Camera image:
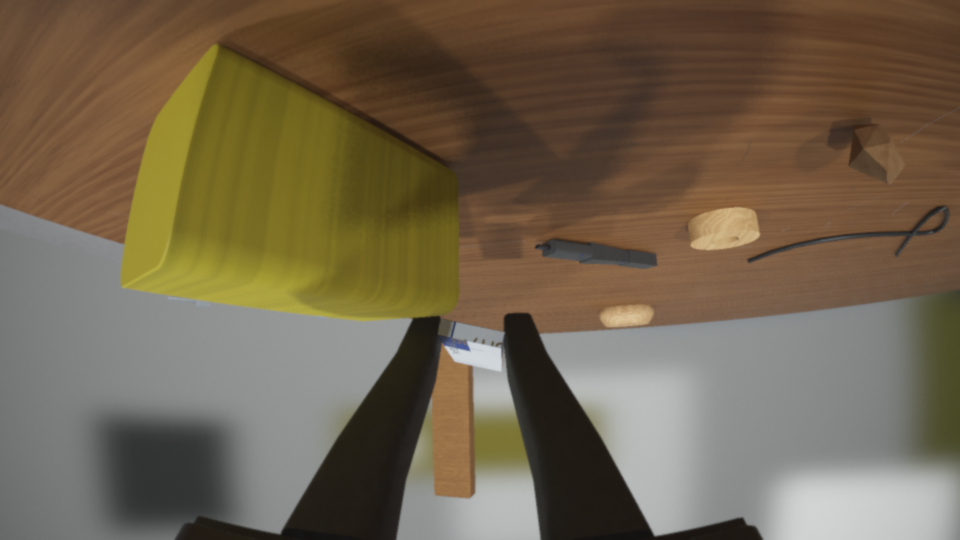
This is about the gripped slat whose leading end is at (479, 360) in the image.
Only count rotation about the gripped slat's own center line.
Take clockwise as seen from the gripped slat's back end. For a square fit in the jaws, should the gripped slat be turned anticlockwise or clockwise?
Anticlockwise
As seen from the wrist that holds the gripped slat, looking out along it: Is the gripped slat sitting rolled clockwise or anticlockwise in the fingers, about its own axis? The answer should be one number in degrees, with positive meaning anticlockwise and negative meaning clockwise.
-13
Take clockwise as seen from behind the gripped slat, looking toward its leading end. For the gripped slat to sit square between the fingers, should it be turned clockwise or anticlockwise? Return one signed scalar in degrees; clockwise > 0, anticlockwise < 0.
-13
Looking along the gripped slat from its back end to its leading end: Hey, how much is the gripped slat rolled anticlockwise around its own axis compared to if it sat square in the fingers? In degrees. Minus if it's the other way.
-13
